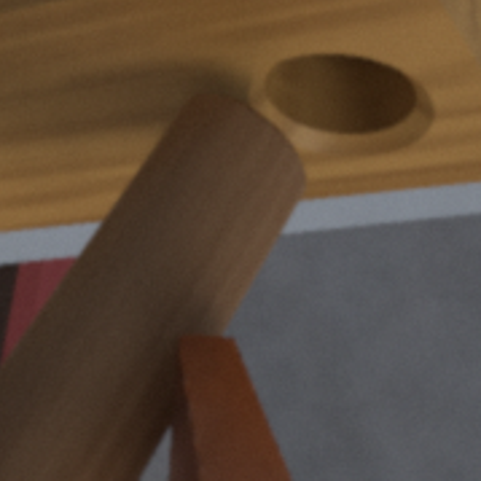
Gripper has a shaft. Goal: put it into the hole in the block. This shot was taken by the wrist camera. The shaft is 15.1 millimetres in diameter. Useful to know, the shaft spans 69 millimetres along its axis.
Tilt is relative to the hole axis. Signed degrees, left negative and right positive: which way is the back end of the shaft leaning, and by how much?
-26°

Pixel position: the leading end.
(246, 141)

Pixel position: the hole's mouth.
(339, 107)

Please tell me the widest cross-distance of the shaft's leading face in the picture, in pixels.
132

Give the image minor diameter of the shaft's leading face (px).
59

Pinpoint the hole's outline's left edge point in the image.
(263, 99)

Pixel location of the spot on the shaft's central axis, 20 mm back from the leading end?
(149, 293)

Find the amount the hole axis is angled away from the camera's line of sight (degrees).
58

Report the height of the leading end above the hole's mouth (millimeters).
5.6

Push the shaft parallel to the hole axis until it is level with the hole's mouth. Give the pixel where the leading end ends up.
(248, 96)

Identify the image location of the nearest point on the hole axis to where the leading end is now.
(341, 153)

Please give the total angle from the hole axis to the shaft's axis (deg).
26
